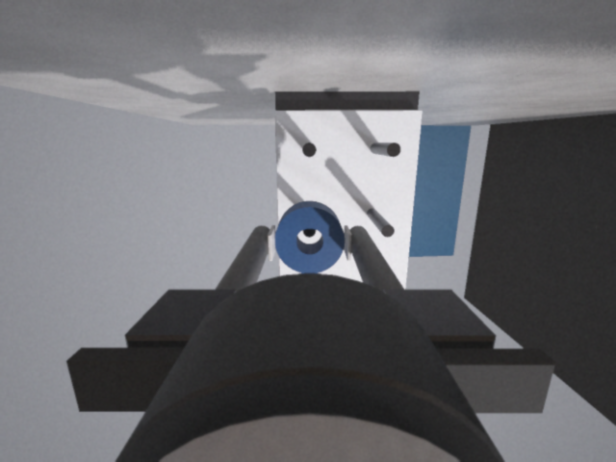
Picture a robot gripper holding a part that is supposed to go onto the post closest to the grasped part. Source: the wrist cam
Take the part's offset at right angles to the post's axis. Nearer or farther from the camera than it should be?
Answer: nearer
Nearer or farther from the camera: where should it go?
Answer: farther
